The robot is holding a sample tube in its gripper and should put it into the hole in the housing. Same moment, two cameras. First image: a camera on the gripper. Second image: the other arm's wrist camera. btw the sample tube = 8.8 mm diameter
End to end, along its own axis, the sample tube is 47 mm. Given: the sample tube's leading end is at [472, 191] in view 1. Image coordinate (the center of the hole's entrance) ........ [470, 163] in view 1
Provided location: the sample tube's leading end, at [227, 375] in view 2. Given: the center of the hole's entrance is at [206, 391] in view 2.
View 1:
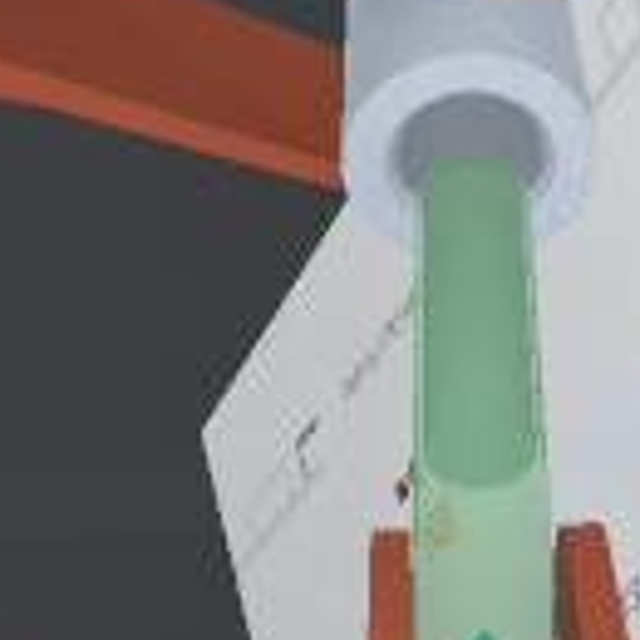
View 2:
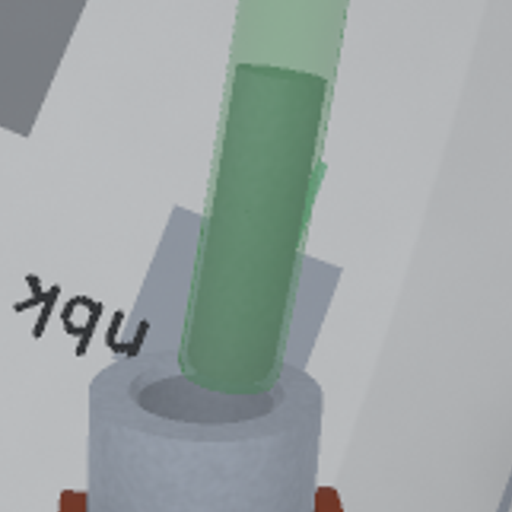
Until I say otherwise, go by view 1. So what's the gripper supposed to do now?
Tilt the sample tube's tail end 7.2 degrees to the near side, pivoting on its tip. Move the sample tube 2 mm to the near side. Then slide it straight in.
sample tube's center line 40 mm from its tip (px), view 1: [484, 620]
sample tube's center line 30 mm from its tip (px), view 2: [288, 29]
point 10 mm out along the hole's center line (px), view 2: [210, 281]
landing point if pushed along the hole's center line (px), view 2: [226, 388]
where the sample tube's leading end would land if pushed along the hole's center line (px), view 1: [472, 182]
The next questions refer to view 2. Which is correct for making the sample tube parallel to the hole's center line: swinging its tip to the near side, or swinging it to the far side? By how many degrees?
far side, 1.0 degrees
